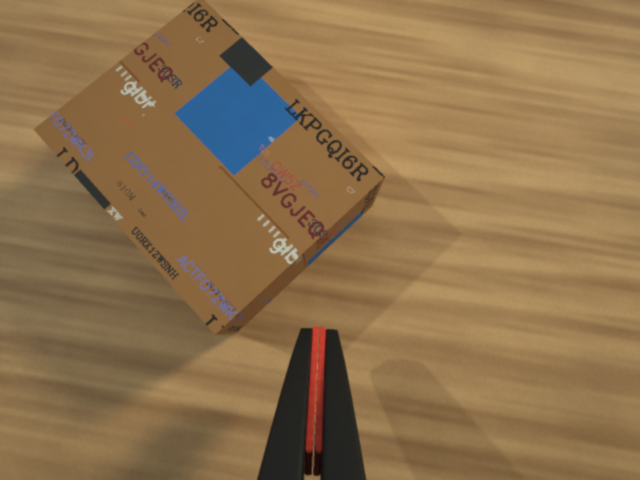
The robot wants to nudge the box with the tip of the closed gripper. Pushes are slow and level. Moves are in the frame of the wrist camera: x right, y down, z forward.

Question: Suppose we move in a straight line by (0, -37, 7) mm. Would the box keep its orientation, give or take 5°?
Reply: No

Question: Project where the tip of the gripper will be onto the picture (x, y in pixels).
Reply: (317, 190)

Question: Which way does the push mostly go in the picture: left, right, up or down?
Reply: up

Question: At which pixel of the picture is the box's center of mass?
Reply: (219, 171)

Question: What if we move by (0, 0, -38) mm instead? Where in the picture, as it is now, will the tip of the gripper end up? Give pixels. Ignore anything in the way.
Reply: (318, 390)
